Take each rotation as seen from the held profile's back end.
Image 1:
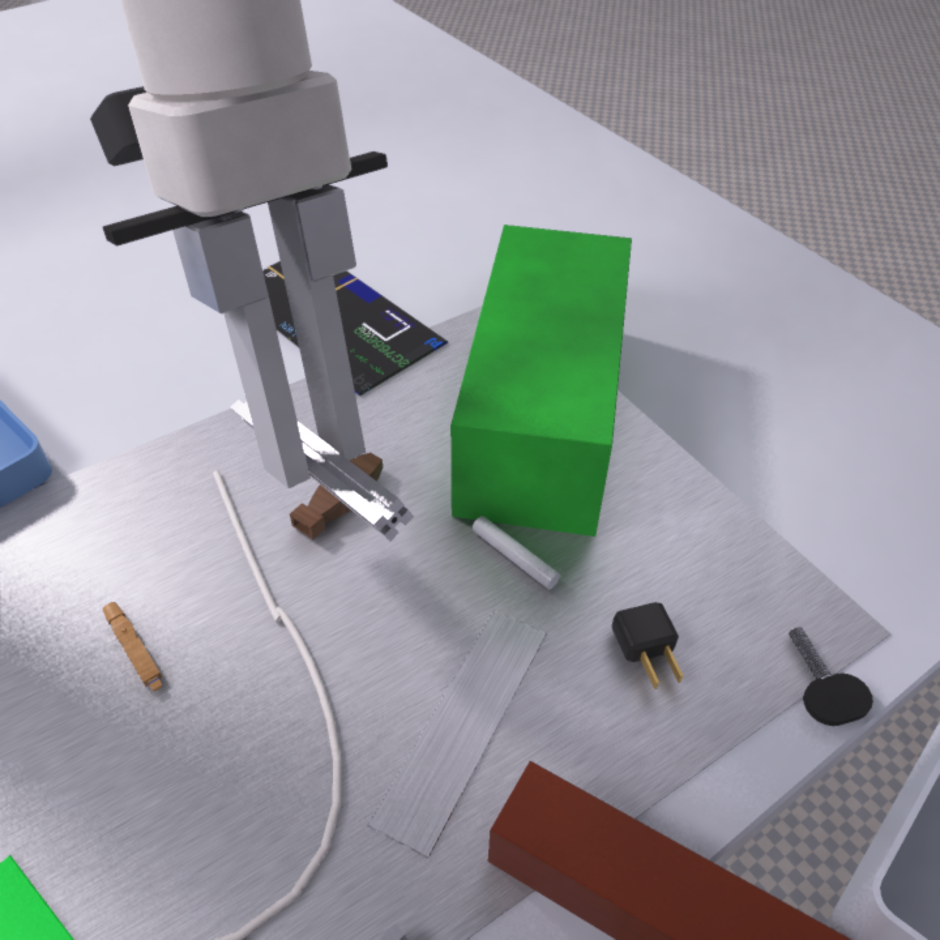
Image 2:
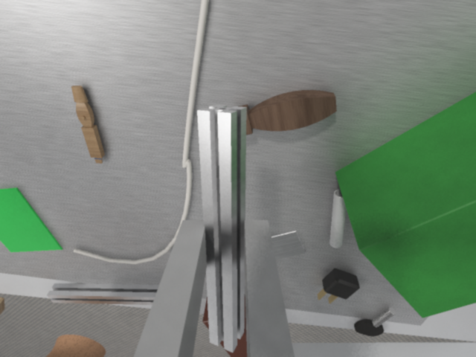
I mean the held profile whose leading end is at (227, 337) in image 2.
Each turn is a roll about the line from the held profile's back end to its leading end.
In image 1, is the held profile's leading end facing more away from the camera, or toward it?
toward
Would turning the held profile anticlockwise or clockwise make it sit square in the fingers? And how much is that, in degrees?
26° anticlockwise
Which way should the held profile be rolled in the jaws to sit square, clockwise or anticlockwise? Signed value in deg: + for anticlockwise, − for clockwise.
26
